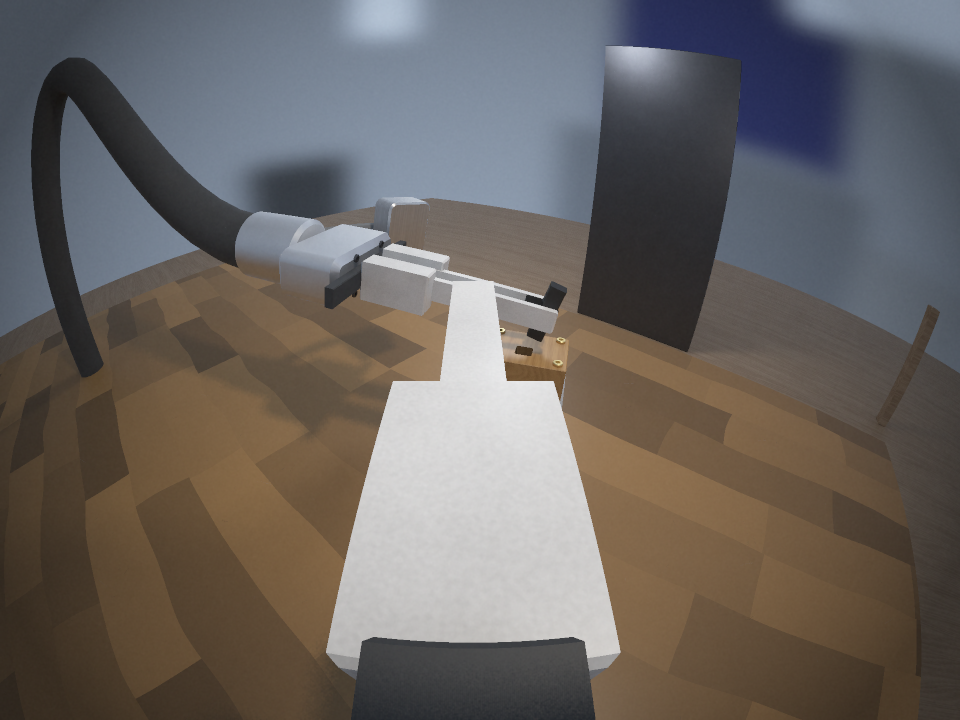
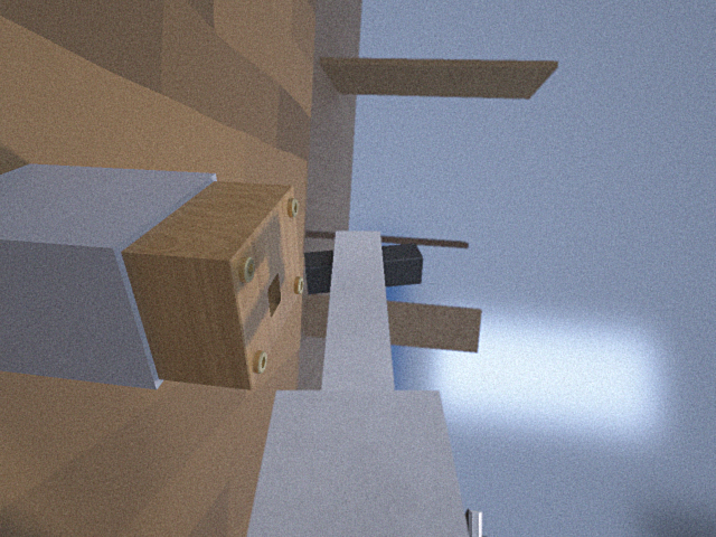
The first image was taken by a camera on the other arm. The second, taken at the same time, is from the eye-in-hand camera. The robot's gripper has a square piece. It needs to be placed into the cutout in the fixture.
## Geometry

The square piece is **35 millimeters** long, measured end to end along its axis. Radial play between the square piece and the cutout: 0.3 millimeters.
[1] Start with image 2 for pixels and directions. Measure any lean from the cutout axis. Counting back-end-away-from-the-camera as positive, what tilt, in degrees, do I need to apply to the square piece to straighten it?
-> -14 degrees

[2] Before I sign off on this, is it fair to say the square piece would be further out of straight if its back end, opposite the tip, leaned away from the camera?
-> Yes

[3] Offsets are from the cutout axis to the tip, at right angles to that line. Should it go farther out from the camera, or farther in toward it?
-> Farther in toward the camera, 1.1 mm.

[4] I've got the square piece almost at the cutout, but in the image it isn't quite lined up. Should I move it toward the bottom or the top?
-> bottom

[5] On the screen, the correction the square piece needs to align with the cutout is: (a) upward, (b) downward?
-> (b) downward

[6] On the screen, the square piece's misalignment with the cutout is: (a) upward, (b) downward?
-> (a) upward

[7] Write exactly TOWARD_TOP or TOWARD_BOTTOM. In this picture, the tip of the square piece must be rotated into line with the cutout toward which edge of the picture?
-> TOWARD_TOP

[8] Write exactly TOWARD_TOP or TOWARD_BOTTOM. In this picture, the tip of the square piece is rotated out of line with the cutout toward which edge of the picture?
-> TOWARD_BOTTOM
